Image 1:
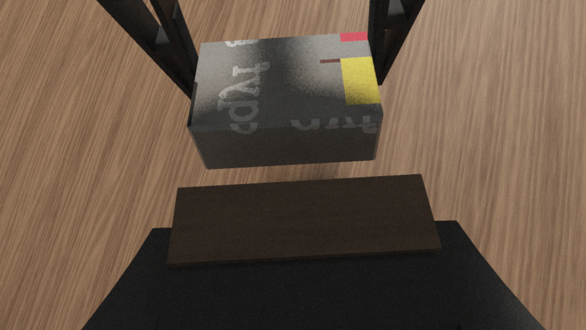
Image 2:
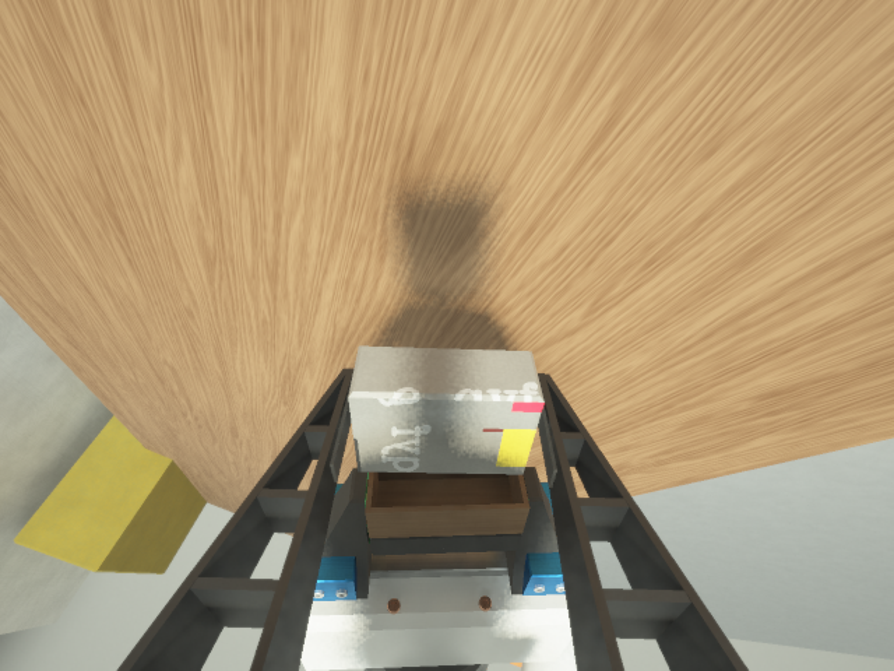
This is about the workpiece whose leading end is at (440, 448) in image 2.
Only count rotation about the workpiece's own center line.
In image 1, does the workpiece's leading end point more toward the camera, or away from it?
Toward
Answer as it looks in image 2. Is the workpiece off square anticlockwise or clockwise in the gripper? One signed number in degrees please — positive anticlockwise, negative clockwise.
+2
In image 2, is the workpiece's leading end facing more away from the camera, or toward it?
Away
